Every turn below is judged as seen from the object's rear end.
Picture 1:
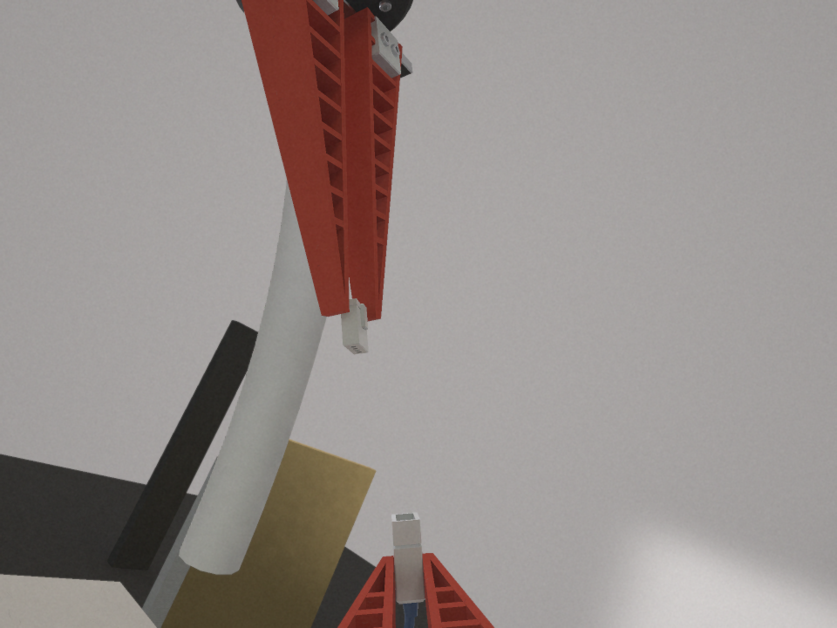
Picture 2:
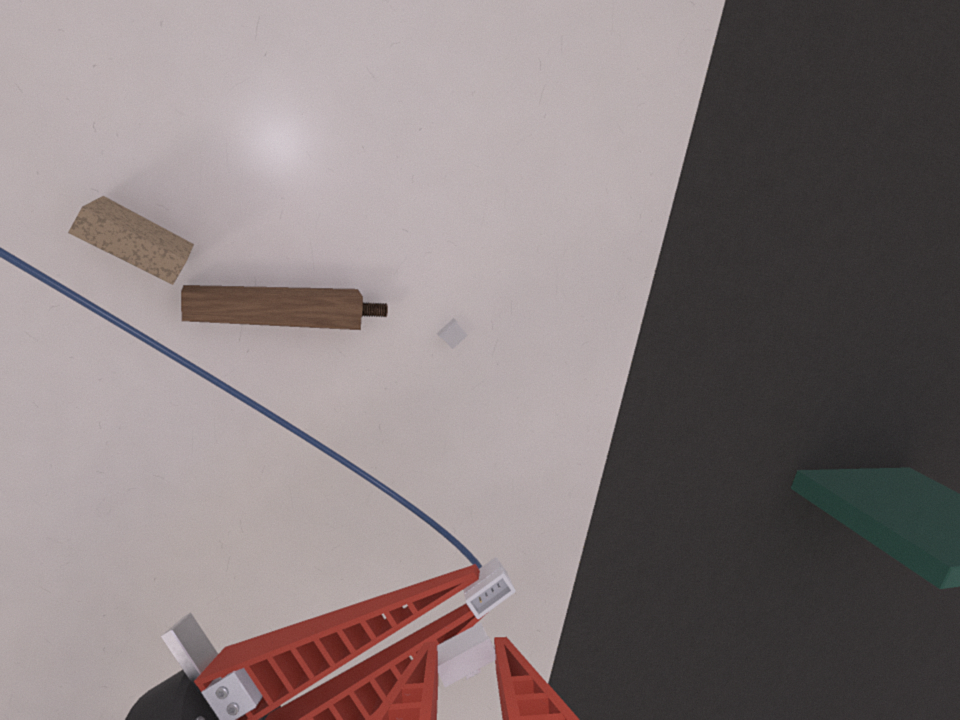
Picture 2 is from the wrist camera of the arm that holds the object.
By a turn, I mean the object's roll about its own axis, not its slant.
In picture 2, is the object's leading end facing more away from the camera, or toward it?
Away

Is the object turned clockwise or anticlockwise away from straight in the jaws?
Anticlockwise
